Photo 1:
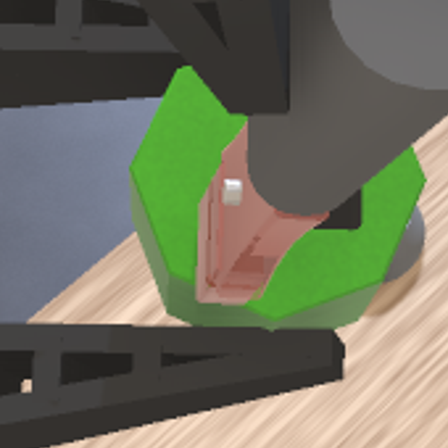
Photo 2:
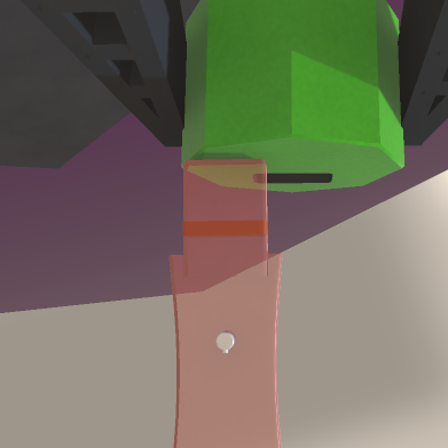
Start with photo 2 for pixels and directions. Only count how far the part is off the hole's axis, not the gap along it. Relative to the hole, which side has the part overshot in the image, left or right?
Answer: Left
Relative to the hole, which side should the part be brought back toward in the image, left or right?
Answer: Right
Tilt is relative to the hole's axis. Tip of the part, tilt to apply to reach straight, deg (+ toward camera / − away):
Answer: -6.4°
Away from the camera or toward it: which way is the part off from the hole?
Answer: toward
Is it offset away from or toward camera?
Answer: Toward
